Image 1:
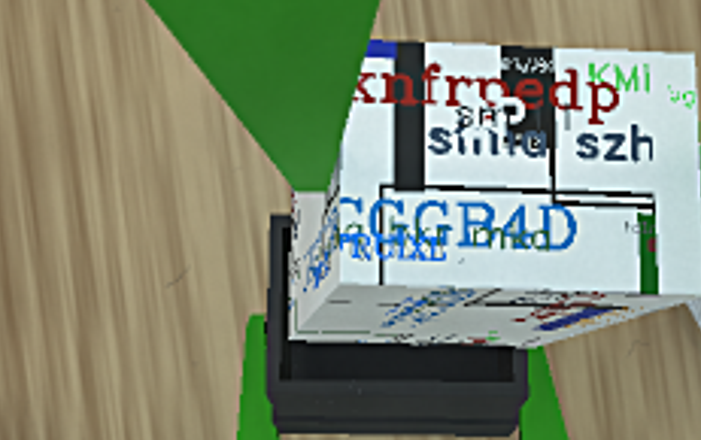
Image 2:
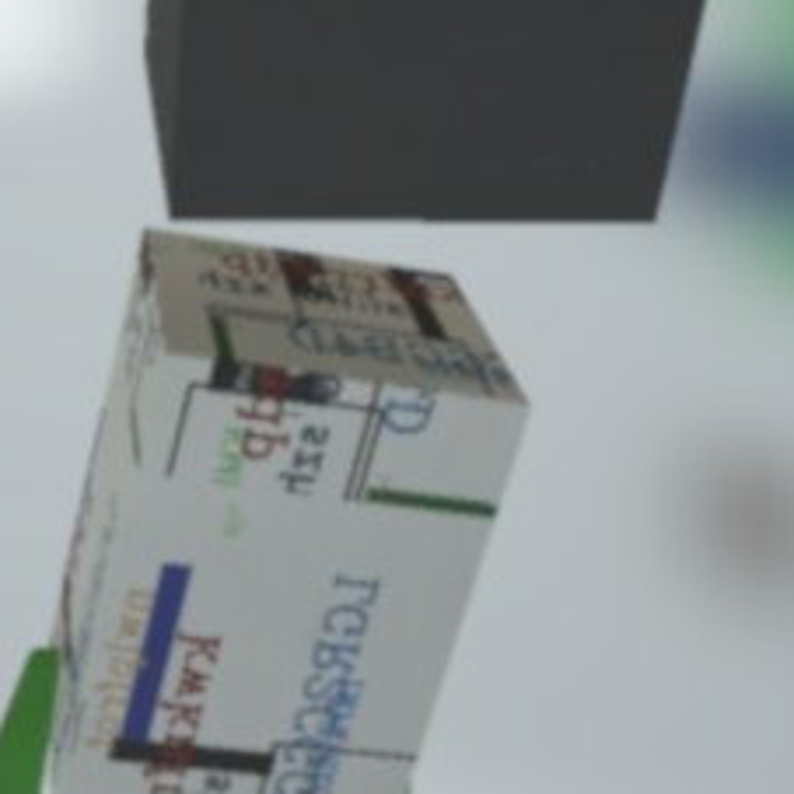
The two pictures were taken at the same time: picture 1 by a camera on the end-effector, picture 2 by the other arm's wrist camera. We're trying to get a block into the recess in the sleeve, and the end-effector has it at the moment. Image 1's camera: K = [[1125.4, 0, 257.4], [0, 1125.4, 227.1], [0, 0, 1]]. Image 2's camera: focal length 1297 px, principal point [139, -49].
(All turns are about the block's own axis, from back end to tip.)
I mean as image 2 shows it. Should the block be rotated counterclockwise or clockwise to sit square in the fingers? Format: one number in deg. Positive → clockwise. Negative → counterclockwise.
0.0
